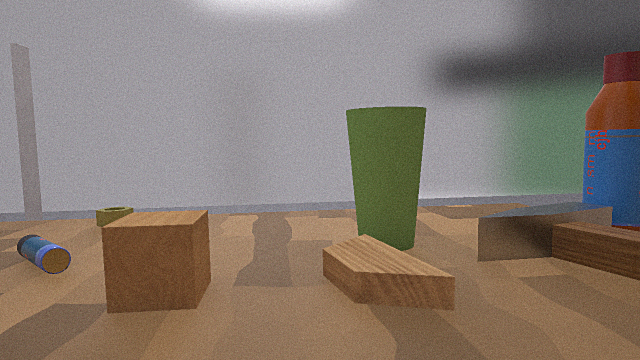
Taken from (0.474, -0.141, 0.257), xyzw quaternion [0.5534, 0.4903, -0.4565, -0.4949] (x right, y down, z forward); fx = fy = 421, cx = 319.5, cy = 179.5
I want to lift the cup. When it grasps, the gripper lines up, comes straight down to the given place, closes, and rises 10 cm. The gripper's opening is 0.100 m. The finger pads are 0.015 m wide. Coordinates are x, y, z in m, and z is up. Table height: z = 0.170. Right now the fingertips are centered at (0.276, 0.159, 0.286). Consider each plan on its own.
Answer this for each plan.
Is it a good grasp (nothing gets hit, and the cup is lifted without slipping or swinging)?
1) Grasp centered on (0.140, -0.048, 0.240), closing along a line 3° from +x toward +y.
Yes
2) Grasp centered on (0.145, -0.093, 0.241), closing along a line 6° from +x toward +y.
No
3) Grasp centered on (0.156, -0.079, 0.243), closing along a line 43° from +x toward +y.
No
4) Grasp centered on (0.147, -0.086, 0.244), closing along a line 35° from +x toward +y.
No
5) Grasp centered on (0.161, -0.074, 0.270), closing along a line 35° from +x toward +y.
No
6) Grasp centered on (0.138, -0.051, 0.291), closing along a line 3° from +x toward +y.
No
